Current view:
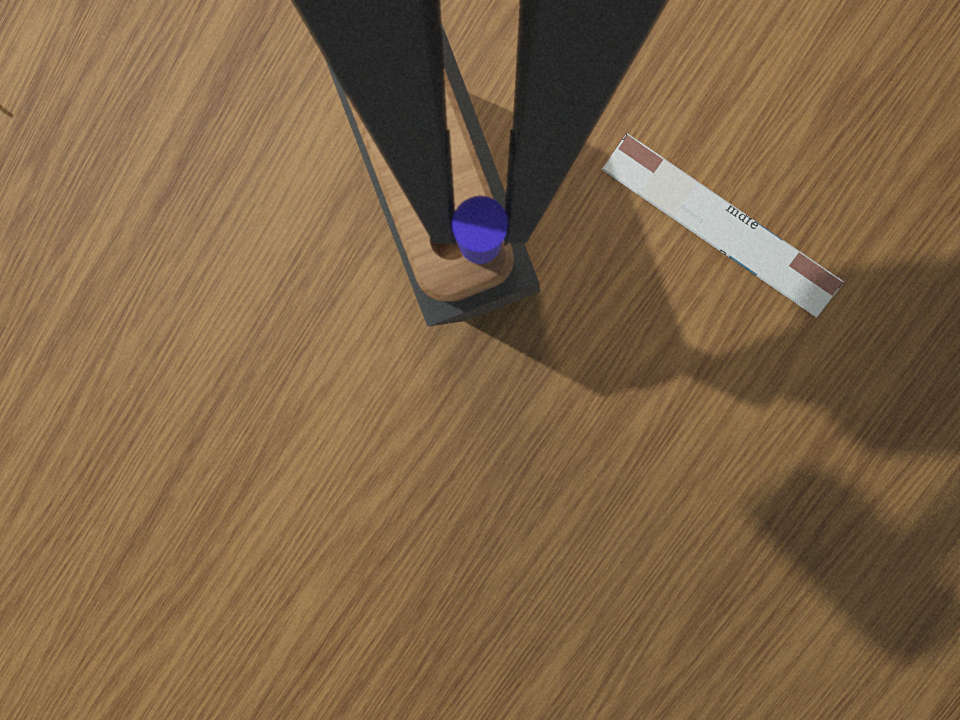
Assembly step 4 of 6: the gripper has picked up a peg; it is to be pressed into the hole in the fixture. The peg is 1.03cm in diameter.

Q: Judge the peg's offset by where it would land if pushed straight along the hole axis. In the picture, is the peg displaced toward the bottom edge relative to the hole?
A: Yes
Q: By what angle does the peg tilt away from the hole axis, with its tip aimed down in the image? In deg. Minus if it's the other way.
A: -1
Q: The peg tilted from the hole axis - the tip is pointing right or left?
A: Left
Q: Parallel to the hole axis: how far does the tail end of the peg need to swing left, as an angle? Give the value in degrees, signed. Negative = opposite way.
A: +6
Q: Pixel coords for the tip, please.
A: (479, 242)
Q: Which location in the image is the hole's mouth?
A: (450, 238)
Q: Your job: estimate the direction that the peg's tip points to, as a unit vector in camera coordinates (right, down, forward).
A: [0.00, -0.09, 1.00]
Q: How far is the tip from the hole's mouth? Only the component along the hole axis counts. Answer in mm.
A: Can't tell exactly from nearly end-on: probably 0 to 11 mm. A side view would help.
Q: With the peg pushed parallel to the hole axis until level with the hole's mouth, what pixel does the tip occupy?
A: (480, 242)
